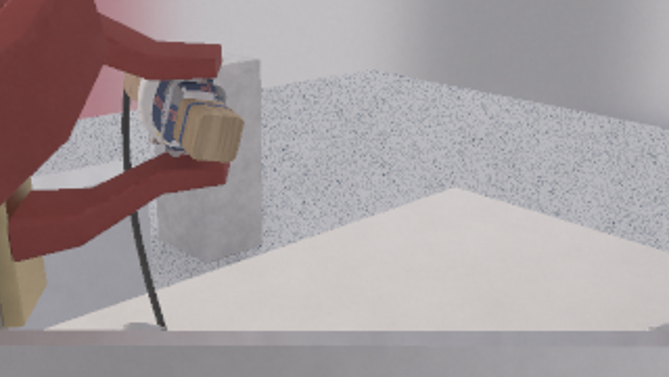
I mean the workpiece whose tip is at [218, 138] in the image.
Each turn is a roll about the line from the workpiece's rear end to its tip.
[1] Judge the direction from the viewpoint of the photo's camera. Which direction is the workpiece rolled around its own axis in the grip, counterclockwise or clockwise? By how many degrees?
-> Clockwise, 18.1°
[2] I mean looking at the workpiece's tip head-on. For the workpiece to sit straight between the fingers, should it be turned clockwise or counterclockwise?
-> Counterclockwise
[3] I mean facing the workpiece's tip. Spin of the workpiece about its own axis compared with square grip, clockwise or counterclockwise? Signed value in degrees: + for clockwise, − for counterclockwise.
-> 18.1
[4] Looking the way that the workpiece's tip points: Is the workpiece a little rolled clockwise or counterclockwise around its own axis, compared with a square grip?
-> Counterclockwise
